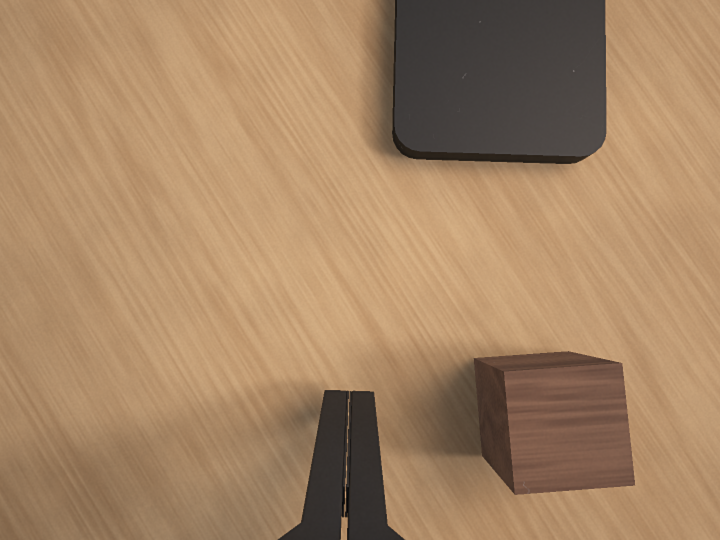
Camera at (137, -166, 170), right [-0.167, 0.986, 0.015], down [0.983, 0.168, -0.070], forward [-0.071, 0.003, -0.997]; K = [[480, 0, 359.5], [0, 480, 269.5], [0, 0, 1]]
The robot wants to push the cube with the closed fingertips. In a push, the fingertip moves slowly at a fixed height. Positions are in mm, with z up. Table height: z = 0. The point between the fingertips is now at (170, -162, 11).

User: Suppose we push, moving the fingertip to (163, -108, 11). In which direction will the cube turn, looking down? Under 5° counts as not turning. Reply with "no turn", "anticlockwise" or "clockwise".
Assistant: no turn

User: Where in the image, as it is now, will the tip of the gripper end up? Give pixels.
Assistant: (514, 411)

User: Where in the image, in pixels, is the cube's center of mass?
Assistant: (545, 414)
